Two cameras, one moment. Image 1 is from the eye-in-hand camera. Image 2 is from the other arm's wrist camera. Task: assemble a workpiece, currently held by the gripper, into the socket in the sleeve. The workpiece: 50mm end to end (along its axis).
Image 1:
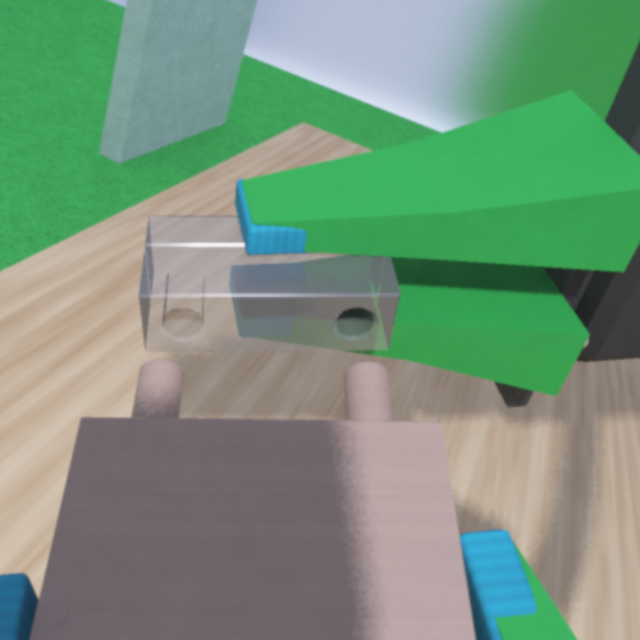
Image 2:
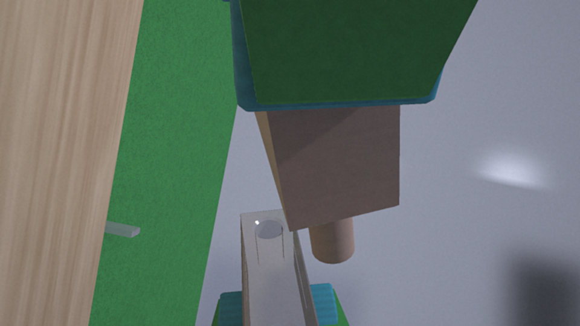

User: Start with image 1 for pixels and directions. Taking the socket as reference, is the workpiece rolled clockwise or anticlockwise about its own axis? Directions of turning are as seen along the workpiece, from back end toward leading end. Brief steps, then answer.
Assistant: Across its leading end, its midline runs from (141, 369) to (387, 372)
Matched to the socket, that would run from (140, 365) to (386, 375)
So it's rolled about 3° anticlockwise
Answer: Anticlockwise

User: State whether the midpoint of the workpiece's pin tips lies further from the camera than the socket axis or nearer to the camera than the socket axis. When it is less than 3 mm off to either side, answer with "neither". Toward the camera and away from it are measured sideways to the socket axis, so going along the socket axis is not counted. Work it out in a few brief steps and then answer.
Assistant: Image 1: leading end at (263, 370), socket at (269, 325)
Image 2: leading end at (310, 198), socket at (274, 275)
Let g be the gap along the axis, d the offset away from image 1's camera, and s the offset to the right in image 1
s ≈ -1.4 mm
In image 1 it looks 6.8 mm out along the axis: 0.7 g + 0.71 d + 0.01 s = 6.8
In image 2 it looks 8.1 mm across the axis (right is positive): -0.99 d + 0.12 s = 8.1
Solving: g = 18.2 mm, d = -8.4 mm
Answer: Nearer

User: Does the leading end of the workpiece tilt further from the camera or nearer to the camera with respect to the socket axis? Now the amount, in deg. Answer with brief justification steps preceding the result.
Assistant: If it were straight, the workpiece would be seen about 48° from end-on
It's seen about 54° from end-on
Its back end leans 54 - 48 = 6° further from the camera, so its leading end points nearer to the camera
Answer: 6° nearer
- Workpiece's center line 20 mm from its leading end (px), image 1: (259, 494)
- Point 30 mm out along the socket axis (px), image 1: (279, 468)
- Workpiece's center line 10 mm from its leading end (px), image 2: (303, 153)
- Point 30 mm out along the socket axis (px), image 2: (265, 155)
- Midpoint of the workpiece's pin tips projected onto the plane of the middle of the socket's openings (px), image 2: (310, 262)
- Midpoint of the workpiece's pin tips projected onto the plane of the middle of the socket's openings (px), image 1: (259, 290)

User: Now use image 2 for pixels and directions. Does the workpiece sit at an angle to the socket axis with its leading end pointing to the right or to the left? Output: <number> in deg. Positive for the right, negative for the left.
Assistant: 7

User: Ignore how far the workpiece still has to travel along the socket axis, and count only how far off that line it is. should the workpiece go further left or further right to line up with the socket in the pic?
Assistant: further left

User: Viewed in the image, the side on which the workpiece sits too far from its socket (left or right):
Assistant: Right
